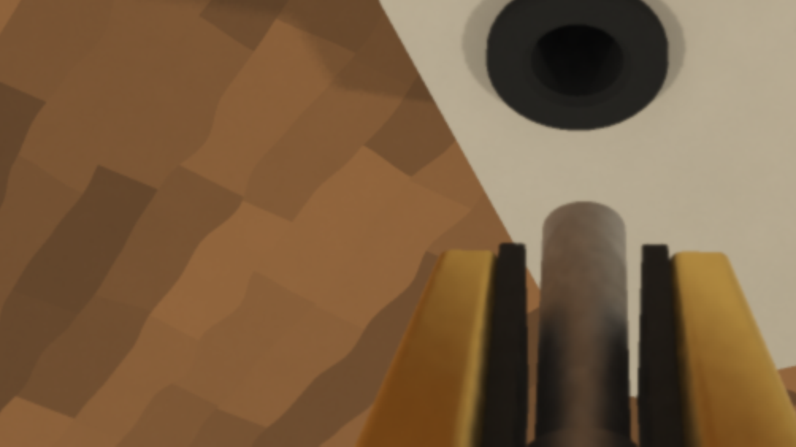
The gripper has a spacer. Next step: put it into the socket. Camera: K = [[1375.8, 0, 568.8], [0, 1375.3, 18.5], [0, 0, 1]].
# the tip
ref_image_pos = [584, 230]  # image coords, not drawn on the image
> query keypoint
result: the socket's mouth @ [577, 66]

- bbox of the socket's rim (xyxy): [530, 29, 623, 101]
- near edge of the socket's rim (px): [577, 29]
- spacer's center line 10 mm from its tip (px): [583, 332]
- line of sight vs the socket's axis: 40°
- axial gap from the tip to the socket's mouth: 20 mm
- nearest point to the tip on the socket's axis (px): [575, 231]
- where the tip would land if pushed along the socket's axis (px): [584, 65]
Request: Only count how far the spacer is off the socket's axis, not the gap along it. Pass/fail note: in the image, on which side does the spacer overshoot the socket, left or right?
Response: Right
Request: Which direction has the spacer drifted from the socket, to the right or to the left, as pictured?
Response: It has drifted to the right.
